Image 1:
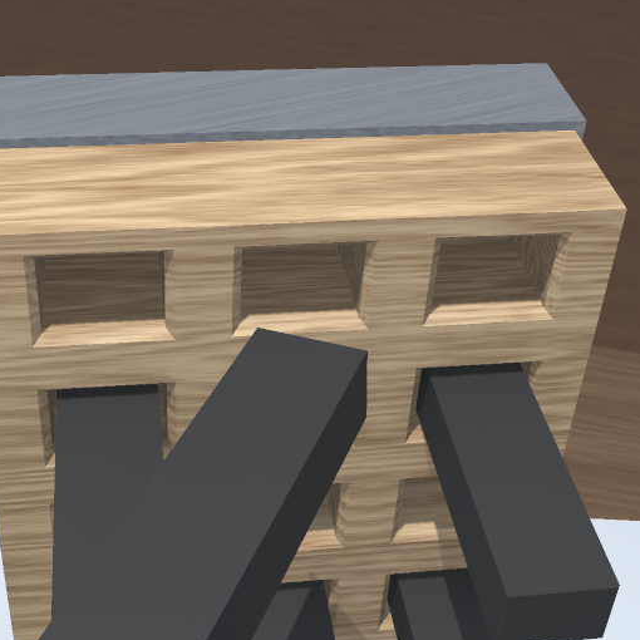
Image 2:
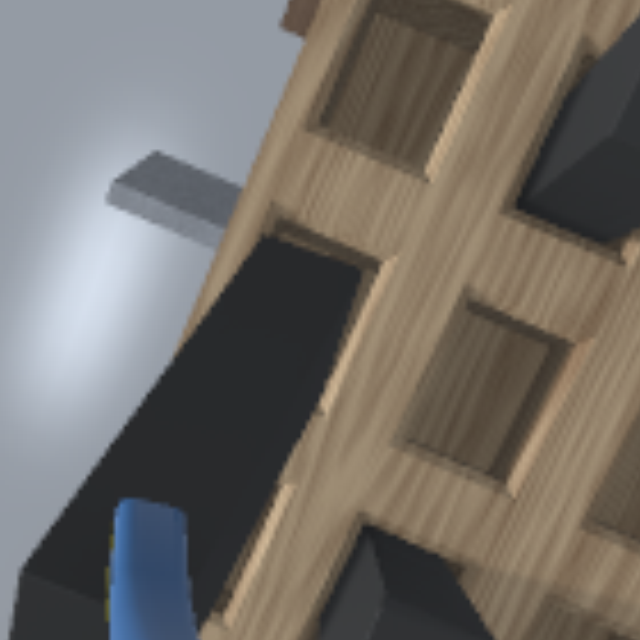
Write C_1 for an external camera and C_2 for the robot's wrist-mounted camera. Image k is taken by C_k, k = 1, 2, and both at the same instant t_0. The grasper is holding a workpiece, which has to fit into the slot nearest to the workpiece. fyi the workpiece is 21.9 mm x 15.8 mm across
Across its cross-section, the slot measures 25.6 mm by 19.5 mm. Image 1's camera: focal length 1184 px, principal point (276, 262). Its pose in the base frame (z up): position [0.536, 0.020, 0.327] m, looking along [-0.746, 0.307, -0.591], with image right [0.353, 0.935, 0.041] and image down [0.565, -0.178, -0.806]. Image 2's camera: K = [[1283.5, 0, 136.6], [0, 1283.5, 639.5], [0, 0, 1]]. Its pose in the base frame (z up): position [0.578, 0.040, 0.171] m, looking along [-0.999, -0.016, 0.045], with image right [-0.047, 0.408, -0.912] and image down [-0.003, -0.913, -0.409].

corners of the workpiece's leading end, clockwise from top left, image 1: (258, 326), (368, 349), (367, 415), (261, 391)
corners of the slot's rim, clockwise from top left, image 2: (277, 214), (384, 260), (320, 403), (216, 358)
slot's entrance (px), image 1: (303, 289)

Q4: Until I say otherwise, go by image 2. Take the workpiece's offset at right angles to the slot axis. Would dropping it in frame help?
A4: No
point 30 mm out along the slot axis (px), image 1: (327, 387)
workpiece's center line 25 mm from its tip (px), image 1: (262, 454)

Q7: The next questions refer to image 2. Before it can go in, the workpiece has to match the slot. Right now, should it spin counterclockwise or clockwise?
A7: clockwise

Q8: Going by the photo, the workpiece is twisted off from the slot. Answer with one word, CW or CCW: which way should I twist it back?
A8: CW
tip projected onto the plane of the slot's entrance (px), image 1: (294, 292)
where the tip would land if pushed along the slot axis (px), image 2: (297, 322)
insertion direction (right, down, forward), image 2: [0.14, -0.20, 0.97]
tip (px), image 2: (294, 316)
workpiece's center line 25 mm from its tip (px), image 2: (248, 392)

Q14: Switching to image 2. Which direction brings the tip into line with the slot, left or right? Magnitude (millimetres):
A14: 0 mm

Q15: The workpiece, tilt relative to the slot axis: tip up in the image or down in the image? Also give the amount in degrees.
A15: 26° up

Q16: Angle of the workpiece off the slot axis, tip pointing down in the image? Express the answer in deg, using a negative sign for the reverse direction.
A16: -26
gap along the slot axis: 25 mm
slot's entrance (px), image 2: (299, 309)
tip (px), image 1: (312, 371)

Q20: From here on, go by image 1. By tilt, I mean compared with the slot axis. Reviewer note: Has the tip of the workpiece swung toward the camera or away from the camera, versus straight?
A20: The tip has swung 10° away from the camera.

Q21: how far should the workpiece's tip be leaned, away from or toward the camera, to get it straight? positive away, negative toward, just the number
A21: -10°

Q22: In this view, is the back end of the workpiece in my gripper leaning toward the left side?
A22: Yes

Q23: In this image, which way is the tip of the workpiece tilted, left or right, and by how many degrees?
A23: Right, 28 degrees
